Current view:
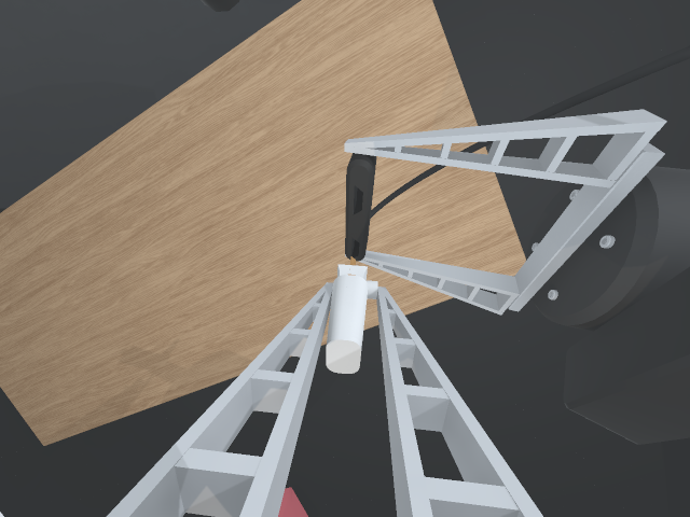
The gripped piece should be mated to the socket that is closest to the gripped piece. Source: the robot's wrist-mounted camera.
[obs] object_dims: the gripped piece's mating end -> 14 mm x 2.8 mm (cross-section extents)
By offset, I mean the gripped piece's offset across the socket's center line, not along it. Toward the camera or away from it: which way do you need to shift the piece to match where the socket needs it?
Toward
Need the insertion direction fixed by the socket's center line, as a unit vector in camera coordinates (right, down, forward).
[0.18, -0.70, 0.69]
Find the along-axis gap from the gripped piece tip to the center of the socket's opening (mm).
11.7
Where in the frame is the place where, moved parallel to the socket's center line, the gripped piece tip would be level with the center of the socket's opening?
x=356, y=252
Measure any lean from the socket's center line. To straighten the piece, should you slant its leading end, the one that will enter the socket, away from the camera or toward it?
toward
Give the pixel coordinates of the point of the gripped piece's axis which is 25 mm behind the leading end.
x=350, y=292
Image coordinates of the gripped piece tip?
x=353, y=266
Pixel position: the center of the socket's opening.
x=355, y=249
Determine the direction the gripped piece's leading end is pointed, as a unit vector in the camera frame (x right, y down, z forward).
[0.08, -0.47, 0.88]
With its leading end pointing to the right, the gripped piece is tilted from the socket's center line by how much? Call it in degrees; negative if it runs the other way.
-2.9
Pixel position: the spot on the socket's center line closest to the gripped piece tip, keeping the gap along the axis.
x=352, y=263
